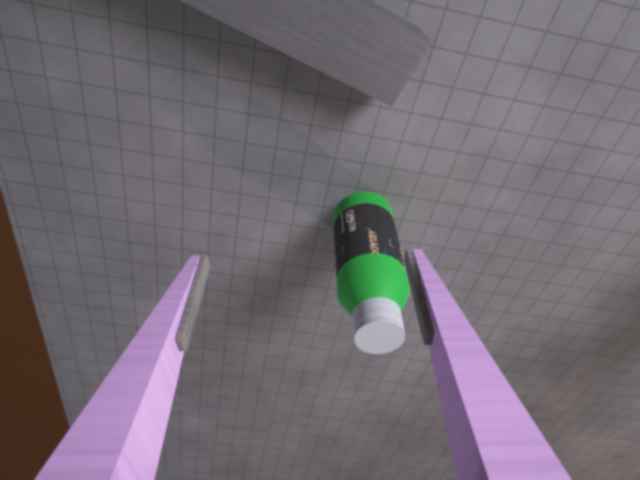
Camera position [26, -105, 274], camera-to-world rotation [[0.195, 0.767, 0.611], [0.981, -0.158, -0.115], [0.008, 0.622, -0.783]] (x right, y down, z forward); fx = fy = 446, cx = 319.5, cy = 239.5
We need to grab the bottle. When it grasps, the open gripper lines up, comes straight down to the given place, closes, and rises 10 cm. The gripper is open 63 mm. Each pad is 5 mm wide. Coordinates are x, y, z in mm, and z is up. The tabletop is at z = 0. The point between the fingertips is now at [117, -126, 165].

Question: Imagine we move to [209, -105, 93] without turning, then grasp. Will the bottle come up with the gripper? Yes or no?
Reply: No

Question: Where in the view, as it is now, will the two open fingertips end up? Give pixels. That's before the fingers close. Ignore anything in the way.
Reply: [324, 291] and [435, 288]

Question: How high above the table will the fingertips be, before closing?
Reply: 93 mm

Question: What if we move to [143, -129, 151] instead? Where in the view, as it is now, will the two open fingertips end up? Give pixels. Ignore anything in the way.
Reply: [233, 287] and [398, 283]

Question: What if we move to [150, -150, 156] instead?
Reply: [184, 318] and [345, 313]

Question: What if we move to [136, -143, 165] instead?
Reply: [181, 306] and [359, 301]

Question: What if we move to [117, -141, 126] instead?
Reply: [191, 201] and [351, 197]

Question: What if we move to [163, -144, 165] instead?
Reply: [206, 353] and [368, 349]

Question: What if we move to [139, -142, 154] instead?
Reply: [193, 290] and [362, 285]

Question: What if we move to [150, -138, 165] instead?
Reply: [208, 330] and [378, 325]
